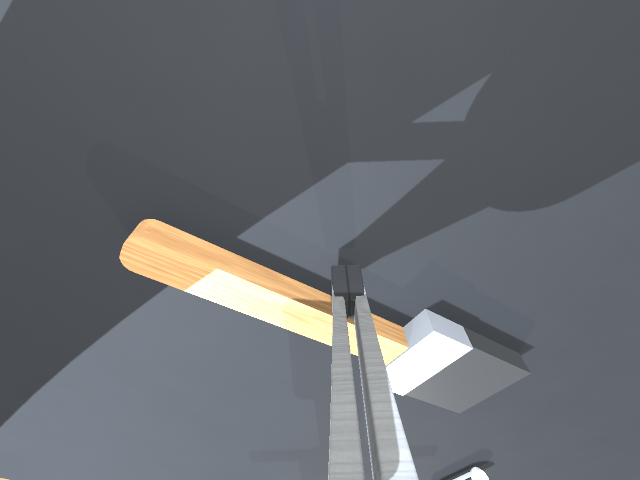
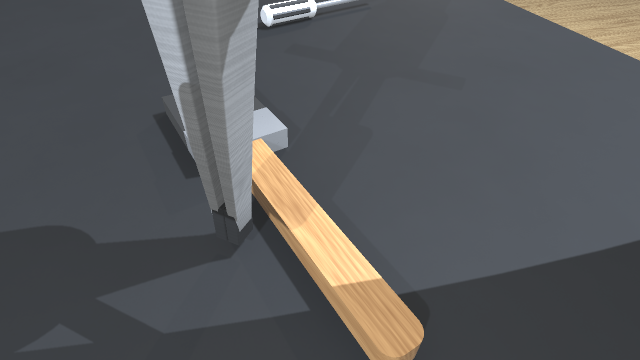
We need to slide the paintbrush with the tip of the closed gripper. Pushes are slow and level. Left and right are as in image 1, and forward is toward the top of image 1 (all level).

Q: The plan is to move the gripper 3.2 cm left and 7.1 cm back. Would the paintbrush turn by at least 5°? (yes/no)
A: yes

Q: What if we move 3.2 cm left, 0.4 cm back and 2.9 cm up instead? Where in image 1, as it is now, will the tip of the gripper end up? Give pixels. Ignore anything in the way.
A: [259, 341]

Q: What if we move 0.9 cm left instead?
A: [323, 274]

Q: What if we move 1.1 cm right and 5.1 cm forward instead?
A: [386, 155]

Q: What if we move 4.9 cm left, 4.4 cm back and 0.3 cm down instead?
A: [243, 337]
